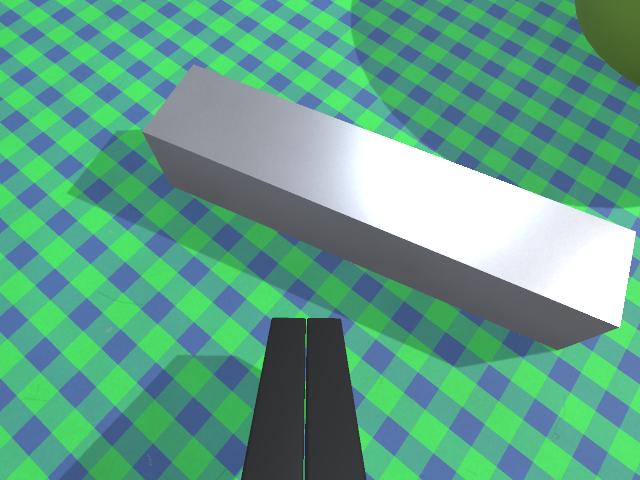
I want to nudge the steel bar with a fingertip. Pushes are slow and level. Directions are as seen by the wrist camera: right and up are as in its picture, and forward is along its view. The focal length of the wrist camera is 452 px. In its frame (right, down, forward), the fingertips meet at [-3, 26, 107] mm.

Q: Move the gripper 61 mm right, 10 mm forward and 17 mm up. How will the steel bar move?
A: It slides, and turns counterclockwise by about 15° (seen from above).
